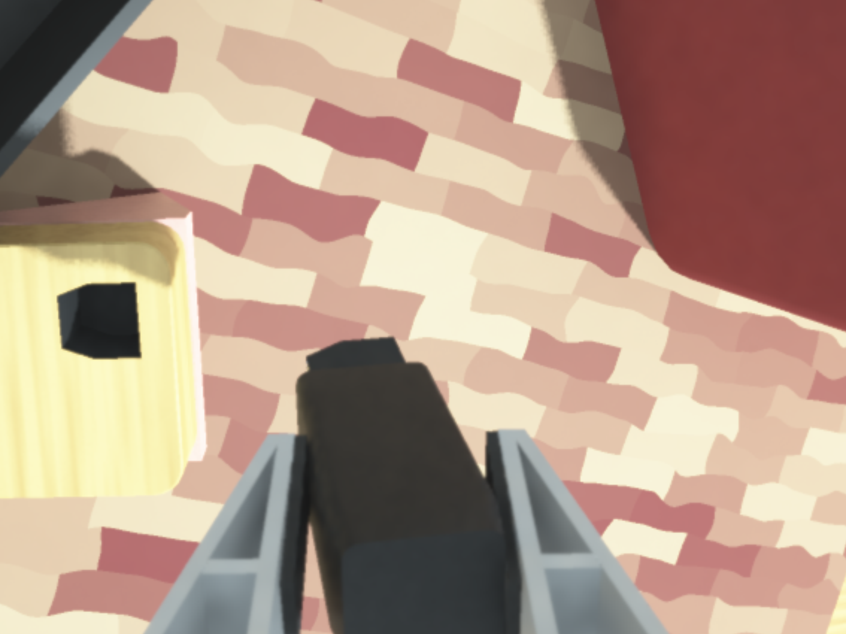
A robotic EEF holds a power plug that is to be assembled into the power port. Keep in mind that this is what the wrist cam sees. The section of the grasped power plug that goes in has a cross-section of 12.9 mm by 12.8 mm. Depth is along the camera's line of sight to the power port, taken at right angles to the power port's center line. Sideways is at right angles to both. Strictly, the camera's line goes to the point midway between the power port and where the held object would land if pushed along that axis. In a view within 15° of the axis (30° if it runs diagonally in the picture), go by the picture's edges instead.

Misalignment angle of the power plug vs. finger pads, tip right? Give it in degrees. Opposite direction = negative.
-10
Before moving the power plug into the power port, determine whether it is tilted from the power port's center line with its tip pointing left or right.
left
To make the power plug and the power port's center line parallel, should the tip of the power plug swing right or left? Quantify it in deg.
10° right
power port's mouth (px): (98, 321)
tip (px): (351, 380)
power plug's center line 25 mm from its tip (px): (378, 463)
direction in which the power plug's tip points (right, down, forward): [-0.14, -0.24, 0.96]
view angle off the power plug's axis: 25°
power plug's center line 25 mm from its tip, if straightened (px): (345, 455)
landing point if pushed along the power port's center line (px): (355, 327)
